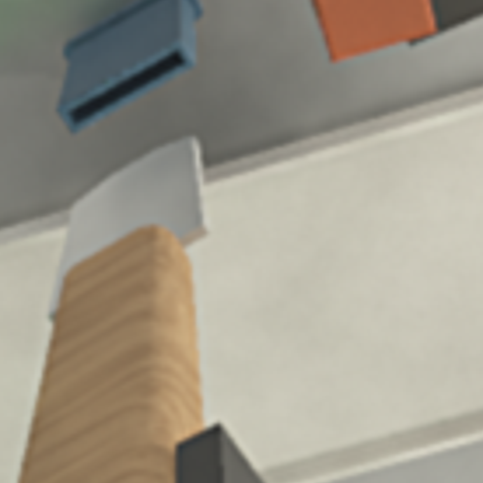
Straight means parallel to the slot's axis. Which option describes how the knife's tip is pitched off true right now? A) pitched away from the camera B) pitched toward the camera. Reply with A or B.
A

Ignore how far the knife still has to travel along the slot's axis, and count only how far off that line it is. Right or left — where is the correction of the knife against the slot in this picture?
Left

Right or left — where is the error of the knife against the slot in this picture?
Right

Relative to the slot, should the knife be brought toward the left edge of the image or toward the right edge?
It should be brought toward the left edge.

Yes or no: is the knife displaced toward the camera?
No

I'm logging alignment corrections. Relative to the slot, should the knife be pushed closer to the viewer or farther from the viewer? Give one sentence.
It should be pushed closer to the viewer.

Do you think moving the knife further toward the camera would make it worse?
No
